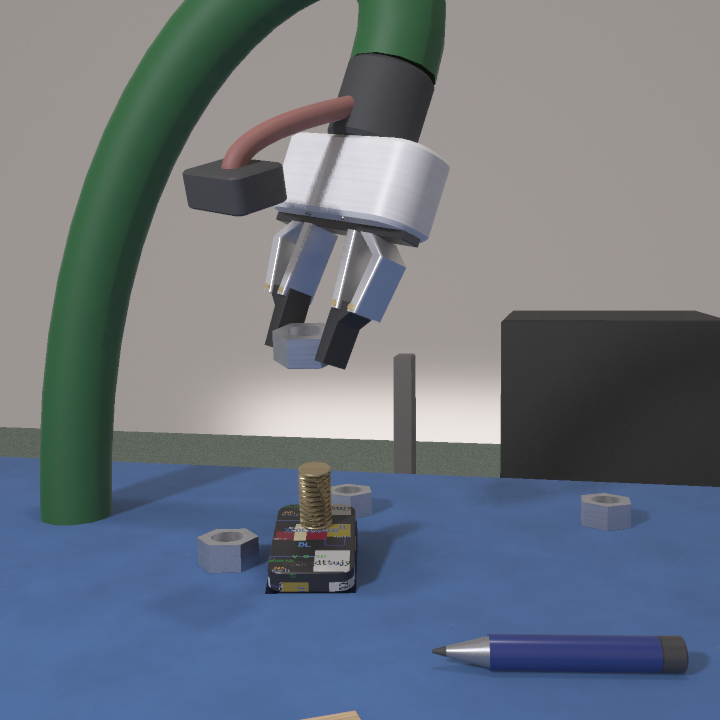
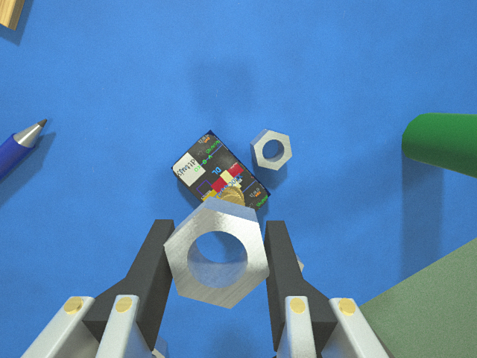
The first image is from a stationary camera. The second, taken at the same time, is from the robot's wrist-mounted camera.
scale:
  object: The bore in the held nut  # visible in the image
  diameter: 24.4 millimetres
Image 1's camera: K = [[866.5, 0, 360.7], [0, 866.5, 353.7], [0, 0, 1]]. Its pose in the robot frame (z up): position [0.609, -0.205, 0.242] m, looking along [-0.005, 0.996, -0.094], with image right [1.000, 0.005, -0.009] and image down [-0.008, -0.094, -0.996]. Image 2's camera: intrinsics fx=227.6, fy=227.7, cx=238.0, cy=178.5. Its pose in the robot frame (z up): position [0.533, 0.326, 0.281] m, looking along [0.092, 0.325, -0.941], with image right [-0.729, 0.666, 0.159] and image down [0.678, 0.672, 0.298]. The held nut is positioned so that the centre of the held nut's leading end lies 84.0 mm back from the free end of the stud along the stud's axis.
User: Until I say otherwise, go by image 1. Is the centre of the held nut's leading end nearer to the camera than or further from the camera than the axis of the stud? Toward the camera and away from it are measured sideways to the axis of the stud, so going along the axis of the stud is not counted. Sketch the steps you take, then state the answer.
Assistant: Image 1: leading end at (306, 359), stud at (314, 468)
Image 2: leading end at (220, 239), stud at (231, 207)
Let g be the gap along the axis, d the offset away from image 1's camera, and s the offset to the right in image 1
s ≈ -3.3 mm
In image 1 it looks 72.6 mm out along the axis: 0.9 g + 0.43 d = 72.6
In image 2 it looks -3.9 mm across the axis (right is positive): 0.79 d - 0.62 s = -3.9
Solving: g = 84.3 mm, d = -7.5 mm
Answer: Nearer
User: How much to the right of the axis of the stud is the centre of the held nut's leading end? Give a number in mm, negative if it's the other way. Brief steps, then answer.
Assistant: Leading end at (306, 359), stud at (314, 468)
Gap along the axis ≈ 84.0 mm
Pushed straight on, it lands at (309, 472)
Its miss has a component of 4.7 px to the left
Scale that way ≈ 1.41 px/mm
Offset = 4.7 / 1.41 = 3.3 mm
Answer: -3.3
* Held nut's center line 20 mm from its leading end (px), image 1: (305, 331)
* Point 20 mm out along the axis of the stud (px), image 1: (313, 442)
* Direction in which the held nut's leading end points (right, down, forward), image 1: [0.01, 0.95, 0.31]
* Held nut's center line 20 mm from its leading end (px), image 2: (217, 259)
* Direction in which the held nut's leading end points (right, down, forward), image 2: [-0.01, -0.14, 0.99]
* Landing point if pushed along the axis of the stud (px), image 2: (227, 199)
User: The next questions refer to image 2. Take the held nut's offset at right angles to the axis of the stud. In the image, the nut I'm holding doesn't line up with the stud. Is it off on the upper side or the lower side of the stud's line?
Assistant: upper
